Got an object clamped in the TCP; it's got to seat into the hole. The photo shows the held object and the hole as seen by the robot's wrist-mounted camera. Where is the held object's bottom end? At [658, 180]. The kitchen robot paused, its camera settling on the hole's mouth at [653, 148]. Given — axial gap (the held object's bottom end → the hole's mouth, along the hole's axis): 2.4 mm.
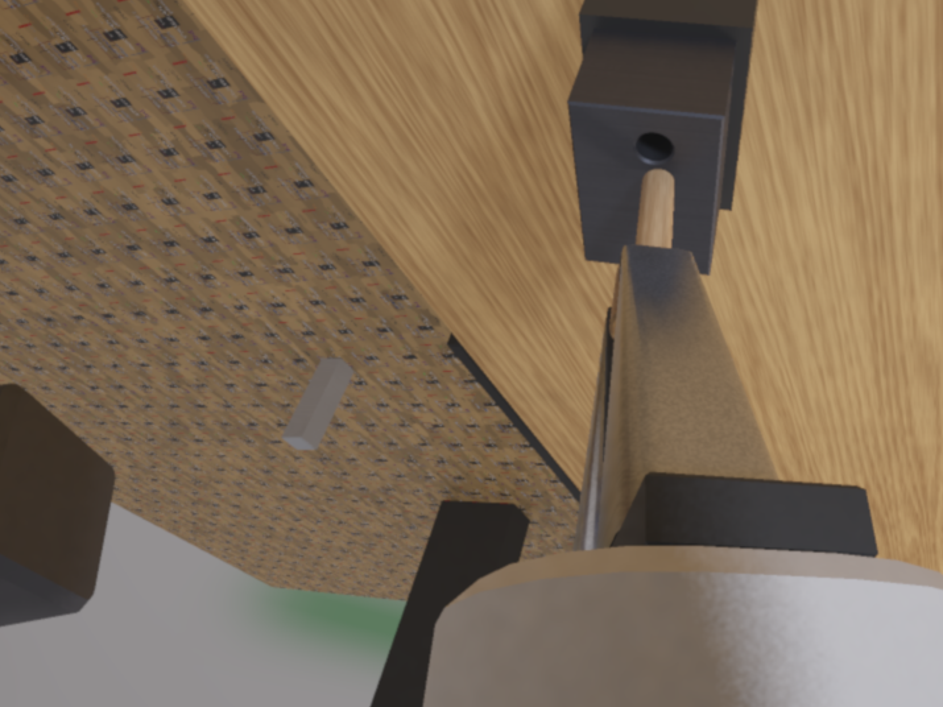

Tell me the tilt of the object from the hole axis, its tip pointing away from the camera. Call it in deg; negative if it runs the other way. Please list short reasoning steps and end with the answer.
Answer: If it were straight, the object would be seen about 44° from end-on
It's seen about 35° from end-on
Its rear end leans 44 - 35 = 9° toward the camera, so its tip points away from the camera
So: +9
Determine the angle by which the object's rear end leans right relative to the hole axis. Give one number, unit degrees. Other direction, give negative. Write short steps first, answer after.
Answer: Tip at [658, 180]
10 mm back along its center line: [656, 210]
If it were straight, that would be at [650, 215]
The difference has a component of 4.2 px right
At about 5.18 px/mm, that's 4.2 / 5.18 = 0.8 mm
Its rear end leans asin(0.8 / 10) = 5° that way, so its tip points left
So: +5
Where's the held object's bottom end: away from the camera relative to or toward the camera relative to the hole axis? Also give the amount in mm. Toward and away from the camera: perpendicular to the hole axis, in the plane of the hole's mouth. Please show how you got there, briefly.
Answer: Tip at [658, 180], hole at [653, 148]
Gap along the axis ≈ 2.4 mm
Pushed straight in, it lands at [660, 172]
Its miss has a component of 21.6 px away from the camera
Scale that way ≈ 3.68 px/mm
Offset = 21.6 / 3.68 = 5.9 mm
So: away, 5.9 mm
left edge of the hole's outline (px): [635, 144]
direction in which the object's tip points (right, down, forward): [0.07, -0.67, 0.74]
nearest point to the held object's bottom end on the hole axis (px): [651, 156]
